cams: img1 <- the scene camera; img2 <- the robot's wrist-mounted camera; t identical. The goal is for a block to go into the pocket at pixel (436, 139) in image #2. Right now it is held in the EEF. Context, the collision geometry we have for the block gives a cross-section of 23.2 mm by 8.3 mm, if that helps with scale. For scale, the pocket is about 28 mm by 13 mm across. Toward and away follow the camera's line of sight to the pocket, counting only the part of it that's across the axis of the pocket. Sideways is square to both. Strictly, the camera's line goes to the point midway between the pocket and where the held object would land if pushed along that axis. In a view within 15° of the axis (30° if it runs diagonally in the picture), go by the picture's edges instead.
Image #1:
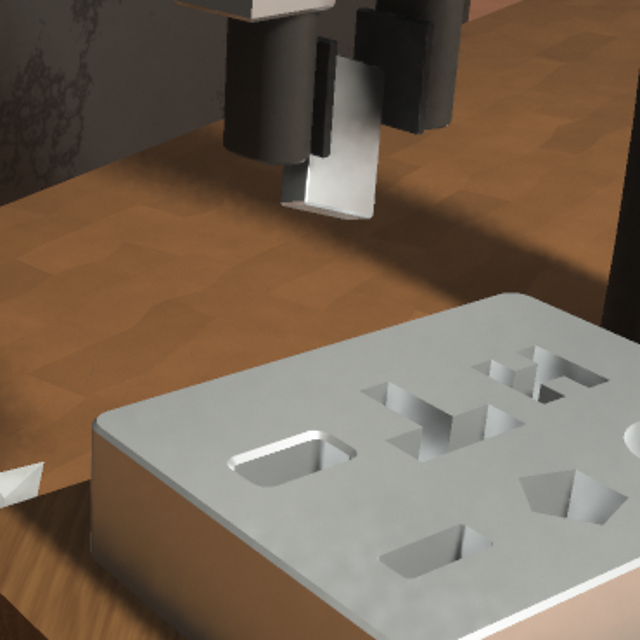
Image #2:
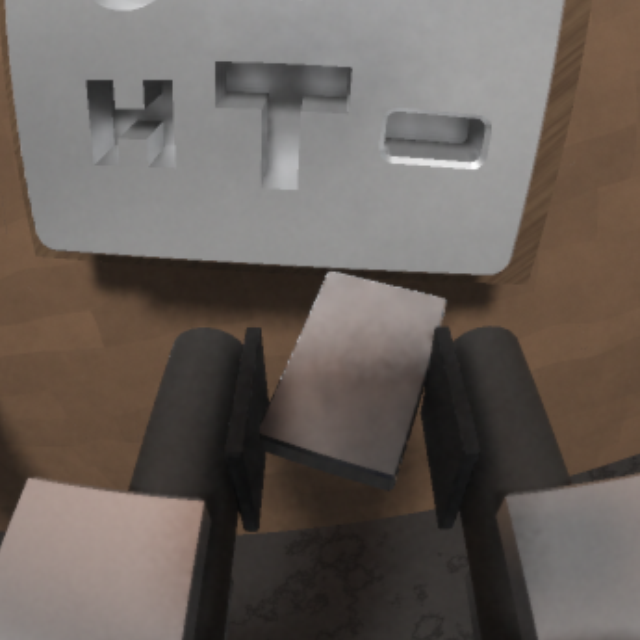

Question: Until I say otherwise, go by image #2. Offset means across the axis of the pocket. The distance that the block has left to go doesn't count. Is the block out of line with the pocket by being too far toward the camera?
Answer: No
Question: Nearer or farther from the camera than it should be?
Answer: farther
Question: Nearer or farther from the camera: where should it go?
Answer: nearer
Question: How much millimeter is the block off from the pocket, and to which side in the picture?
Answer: 21.9 mm to the left
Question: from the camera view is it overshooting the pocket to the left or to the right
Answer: to the left
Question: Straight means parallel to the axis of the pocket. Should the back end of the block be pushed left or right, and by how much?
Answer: Right, 26°
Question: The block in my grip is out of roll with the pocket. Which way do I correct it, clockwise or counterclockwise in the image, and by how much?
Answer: Clockwise, by 4°.
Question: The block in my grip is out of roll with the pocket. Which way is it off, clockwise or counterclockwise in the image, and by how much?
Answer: Counterclockwise, by 4°.
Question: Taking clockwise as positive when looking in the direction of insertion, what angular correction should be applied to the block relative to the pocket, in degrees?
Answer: 4°
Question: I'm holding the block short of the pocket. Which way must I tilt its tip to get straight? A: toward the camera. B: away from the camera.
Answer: B
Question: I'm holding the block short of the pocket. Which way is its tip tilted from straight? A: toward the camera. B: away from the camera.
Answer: A
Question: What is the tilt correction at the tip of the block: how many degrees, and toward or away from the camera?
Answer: 11° away from the camera
